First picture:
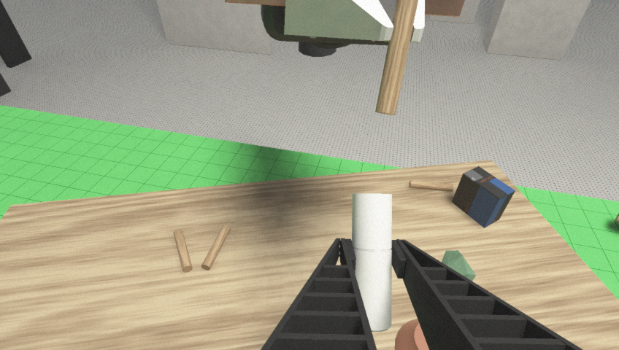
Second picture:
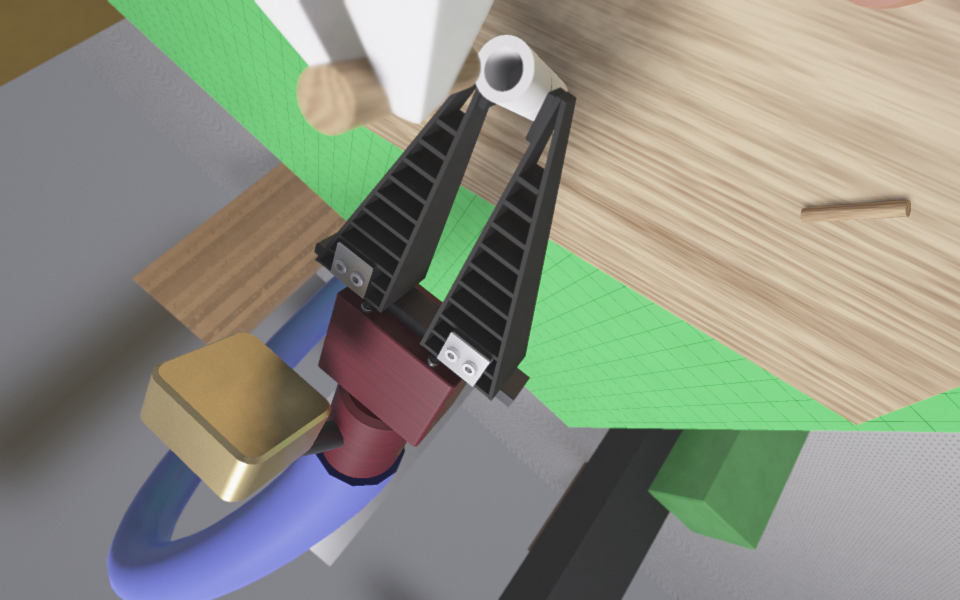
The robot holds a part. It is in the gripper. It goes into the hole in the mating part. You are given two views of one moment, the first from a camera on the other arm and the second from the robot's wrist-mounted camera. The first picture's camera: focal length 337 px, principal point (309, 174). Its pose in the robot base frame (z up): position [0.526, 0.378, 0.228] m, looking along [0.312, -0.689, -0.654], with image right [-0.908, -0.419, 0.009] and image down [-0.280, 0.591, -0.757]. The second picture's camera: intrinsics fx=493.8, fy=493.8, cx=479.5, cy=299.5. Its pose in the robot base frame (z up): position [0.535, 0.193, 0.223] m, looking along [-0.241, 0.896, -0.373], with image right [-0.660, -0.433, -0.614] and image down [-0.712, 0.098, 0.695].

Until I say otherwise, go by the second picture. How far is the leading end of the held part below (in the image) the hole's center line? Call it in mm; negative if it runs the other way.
5.2

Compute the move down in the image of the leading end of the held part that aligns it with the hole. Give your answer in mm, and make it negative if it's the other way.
-5.2

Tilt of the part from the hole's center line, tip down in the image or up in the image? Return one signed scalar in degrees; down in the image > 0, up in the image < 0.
-16

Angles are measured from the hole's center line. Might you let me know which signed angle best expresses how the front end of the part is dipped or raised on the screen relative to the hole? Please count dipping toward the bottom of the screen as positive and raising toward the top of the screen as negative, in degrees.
-16°

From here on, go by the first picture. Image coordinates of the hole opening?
(371, 194)

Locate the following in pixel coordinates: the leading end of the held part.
(385, 113)

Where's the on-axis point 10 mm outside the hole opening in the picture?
(372, 167)

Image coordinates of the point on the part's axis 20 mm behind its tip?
(396, 57)

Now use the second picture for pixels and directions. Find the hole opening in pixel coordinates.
(503, 69)

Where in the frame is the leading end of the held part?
(461, 66)

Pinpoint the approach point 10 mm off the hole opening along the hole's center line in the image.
(489, 59)

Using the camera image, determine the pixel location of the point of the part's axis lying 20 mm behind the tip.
(410, 79)

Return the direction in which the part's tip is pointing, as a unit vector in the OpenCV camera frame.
[0.34, -0.48, 0.81]

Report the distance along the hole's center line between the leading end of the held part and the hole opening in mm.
29.7 mm

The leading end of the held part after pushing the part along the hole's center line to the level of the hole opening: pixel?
(508, 93)

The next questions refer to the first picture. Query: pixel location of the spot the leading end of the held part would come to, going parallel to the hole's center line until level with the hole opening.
(384, 194)

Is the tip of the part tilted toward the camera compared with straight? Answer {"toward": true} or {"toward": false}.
{"toward": false}

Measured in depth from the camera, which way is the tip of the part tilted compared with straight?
Away from the camera

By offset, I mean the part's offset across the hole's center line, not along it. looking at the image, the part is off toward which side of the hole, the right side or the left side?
the right side

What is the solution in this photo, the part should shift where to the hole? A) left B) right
A
